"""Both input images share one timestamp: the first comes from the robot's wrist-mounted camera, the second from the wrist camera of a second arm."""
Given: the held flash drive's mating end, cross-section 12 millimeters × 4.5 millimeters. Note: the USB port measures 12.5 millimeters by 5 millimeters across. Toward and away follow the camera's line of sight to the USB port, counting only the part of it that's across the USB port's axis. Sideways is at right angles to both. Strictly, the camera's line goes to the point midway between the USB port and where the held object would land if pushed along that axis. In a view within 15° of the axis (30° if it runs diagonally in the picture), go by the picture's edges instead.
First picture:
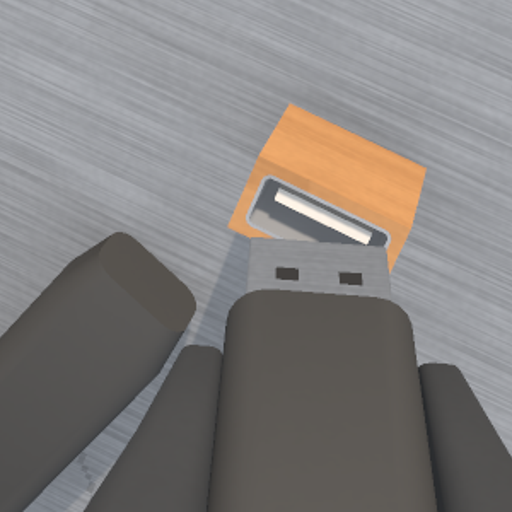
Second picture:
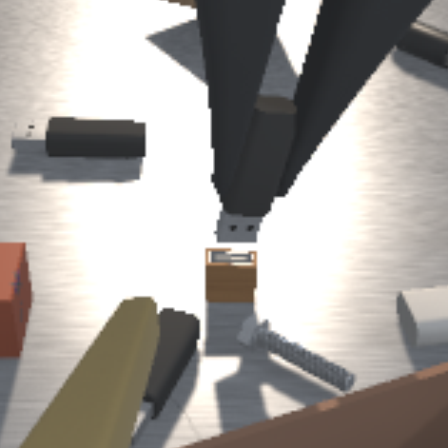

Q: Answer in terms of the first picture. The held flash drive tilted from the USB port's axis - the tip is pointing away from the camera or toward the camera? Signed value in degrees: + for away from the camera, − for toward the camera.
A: 0

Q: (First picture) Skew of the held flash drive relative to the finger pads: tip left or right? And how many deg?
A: 0°

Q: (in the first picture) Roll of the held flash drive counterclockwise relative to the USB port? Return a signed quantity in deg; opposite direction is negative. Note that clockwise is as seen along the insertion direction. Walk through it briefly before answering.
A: Across its tip, its midline runs from [248, 257] to [384, 268]
Matched to the USB port, that would run from [252, 239] to [379, 286]
So it's rolled about 17° counterclockwise
Answer: +17

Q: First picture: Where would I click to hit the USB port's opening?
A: [317, 228]

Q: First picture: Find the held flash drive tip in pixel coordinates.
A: [316, 263]

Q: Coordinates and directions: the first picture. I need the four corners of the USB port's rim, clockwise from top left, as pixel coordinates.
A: [267, 176], [389, 235], [368, 279], [247, 220]

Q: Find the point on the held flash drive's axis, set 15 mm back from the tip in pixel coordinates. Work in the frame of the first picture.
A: [317, 369]

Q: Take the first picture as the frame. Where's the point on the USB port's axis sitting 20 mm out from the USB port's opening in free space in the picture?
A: [271, 339]

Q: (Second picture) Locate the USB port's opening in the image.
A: [231, 257]

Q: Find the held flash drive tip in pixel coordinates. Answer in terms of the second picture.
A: [235, 238]

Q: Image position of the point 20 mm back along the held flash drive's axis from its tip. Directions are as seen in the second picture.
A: [250, 183]

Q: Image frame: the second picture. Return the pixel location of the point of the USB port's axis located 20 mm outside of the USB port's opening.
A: [232, 202]

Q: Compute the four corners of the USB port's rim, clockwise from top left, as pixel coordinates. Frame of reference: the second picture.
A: [210, 251], [252, 252], [251, 263], [209, 261]

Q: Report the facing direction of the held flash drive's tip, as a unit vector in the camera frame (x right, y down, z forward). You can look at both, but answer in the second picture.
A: [-0.27, 0.74, 0.61]

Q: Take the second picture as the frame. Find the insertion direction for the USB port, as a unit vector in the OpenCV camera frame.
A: [-0.07, 0.76, 0.64]

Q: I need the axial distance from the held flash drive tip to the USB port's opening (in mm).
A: 6.8 mm

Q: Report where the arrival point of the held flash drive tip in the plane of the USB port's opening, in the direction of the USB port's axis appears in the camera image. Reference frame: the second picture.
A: [234, 256]

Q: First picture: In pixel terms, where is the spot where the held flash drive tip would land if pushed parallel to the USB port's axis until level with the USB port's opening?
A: [329, 229]
